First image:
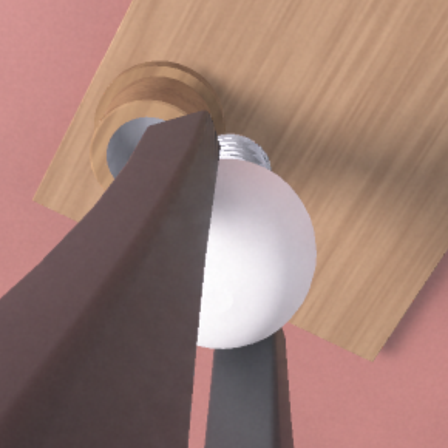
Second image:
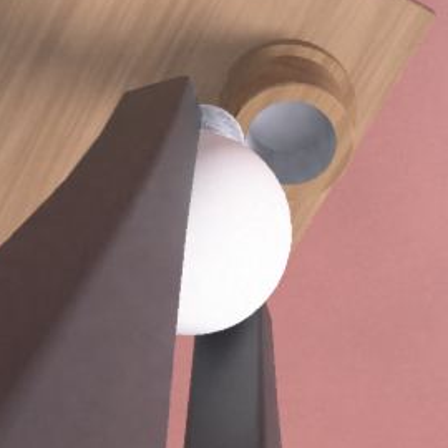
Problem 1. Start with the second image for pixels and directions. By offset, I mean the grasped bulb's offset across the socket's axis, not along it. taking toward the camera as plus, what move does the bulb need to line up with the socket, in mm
-1.2 mm

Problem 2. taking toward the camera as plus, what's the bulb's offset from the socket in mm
+1.2 mm

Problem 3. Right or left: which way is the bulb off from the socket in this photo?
It's off to the left.

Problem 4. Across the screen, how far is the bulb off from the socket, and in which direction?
14.4 mm to the left
